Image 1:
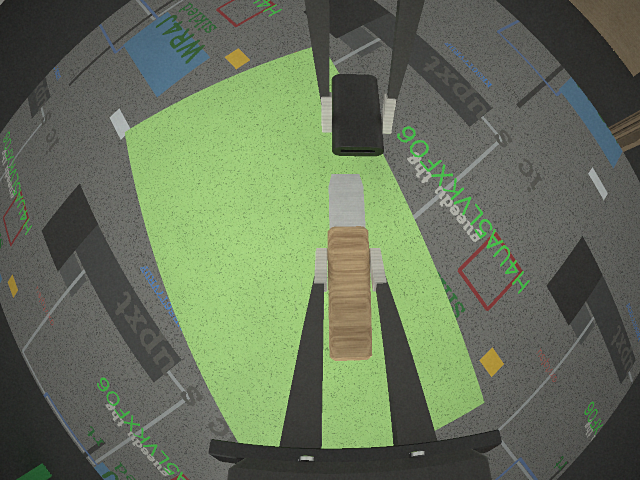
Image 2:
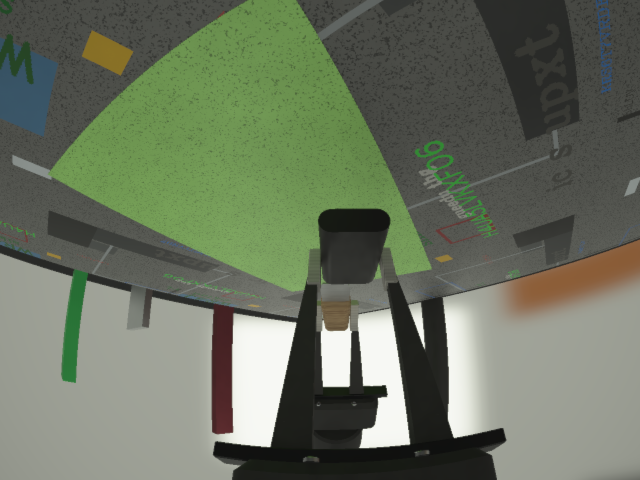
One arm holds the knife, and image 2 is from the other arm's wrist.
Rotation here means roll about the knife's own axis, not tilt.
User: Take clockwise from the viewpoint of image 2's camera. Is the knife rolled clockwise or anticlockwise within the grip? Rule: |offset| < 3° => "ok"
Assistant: ok
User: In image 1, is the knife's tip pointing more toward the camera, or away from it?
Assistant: Away
